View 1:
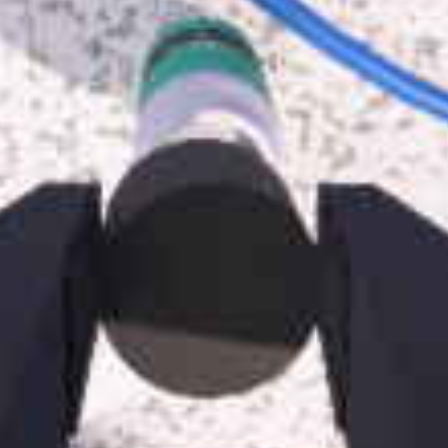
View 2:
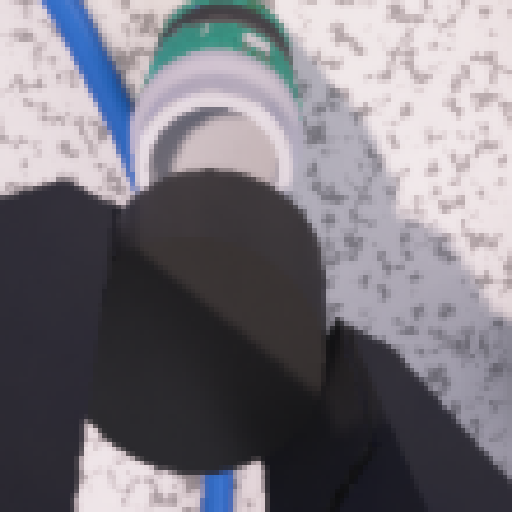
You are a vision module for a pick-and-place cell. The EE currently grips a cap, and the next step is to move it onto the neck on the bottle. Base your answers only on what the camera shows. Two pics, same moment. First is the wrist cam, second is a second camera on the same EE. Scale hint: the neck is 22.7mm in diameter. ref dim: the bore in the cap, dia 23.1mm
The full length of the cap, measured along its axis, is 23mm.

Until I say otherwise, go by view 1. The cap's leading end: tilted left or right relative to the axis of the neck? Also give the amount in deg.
3 deg left

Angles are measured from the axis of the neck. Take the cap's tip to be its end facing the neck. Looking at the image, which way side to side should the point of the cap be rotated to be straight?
Right

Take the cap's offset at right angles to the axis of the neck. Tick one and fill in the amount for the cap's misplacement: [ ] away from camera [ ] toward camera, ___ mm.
Toward camera, 3 mm

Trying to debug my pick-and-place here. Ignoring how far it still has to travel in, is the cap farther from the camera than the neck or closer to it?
Closer

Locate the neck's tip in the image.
x=211, y=177

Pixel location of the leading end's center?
x=201, y=232

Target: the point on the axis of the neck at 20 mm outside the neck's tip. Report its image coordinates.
x=214, y=219

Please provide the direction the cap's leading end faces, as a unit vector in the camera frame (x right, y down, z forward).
[-0.13, -0.19, 0.97]

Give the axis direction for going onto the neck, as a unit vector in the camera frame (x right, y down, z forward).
[-0.09, -0.23, 0.97]

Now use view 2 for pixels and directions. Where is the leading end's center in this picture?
x=212, y=274

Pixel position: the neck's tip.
x=213, y=170

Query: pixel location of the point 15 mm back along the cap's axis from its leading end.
x=200, y=328

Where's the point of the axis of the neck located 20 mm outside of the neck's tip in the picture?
x=209, y=215

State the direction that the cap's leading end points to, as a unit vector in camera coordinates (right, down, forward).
[0.04, -0.28, 0.96]

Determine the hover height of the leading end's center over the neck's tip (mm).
32

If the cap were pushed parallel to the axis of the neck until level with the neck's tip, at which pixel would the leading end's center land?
x=218, y=192

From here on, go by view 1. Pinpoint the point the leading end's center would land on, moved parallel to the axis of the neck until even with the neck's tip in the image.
x=197, y=162
